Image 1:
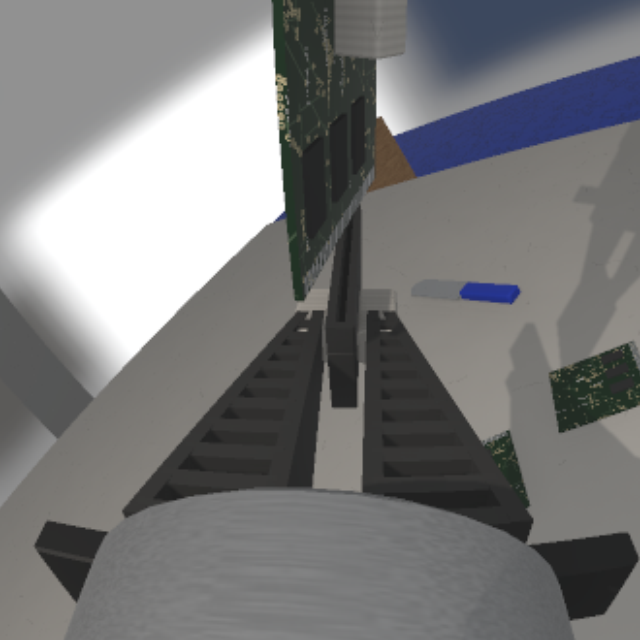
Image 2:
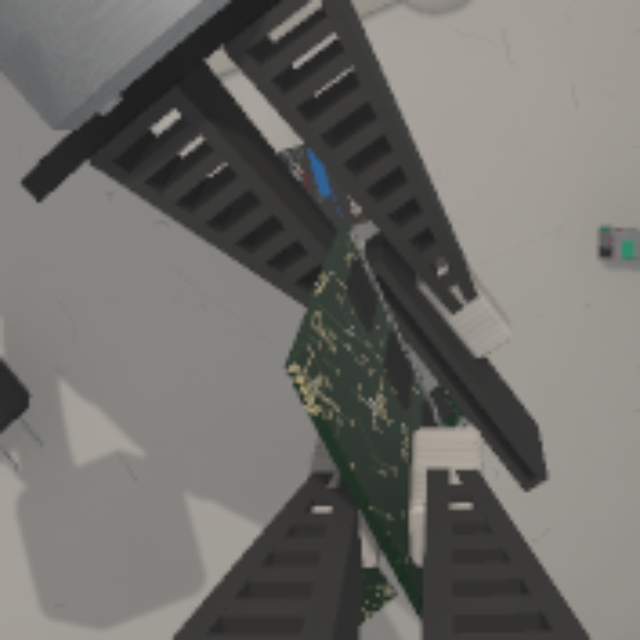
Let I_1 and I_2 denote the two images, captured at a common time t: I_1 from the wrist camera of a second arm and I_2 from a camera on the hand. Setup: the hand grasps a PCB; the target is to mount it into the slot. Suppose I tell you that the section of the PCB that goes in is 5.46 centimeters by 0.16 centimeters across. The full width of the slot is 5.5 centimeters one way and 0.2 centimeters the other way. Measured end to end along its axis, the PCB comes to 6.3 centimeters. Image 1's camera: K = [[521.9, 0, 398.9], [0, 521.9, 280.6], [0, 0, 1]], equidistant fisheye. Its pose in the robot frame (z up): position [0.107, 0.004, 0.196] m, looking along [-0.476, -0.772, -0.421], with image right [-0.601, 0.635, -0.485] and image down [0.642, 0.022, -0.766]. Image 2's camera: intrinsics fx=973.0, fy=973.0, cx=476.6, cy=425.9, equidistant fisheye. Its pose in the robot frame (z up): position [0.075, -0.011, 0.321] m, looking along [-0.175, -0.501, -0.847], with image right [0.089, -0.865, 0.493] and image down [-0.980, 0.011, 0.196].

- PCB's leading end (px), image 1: (343, 226)
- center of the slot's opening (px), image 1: (346, 254)
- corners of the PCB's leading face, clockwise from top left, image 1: (368, 178), (374, 178), (305, 300), (296, 299)
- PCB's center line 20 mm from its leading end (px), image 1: (340, 135)
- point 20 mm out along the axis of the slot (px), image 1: (344, 180)
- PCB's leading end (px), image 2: (408, 358)
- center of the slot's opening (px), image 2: (457, 382)
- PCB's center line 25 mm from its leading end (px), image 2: (402, 420)
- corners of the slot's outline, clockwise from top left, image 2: (370, 280), (379, 274), (535, 475), (527, 480)
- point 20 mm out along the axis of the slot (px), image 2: (458, 429)
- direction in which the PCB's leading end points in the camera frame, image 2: [-0.03, -0.45, 0.89]
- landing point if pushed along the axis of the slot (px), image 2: (410, 327)
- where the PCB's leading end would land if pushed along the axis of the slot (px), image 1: (345, 288)
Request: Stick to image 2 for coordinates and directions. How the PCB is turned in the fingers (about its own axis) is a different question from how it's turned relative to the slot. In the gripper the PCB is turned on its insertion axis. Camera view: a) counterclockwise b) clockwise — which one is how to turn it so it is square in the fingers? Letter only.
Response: b
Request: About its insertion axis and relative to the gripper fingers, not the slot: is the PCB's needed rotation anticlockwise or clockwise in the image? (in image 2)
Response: clockwise
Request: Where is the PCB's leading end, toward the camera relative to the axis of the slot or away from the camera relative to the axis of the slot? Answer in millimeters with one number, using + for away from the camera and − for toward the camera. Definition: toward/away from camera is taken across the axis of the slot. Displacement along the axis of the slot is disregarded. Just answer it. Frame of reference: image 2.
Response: -11.7
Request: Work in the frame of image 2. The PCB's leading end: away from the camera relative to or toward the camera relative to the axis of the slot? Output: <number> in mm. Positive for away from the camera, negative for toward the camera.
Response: -11.7
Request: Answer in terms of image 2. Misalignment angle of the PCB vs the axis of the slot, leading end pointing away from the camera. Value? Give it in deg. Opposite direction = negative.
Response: 0.8
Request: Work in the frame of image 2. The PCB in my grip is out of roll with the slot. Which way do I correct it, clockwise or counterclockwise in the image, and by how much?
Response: Counterclockwise, by 12.7°.
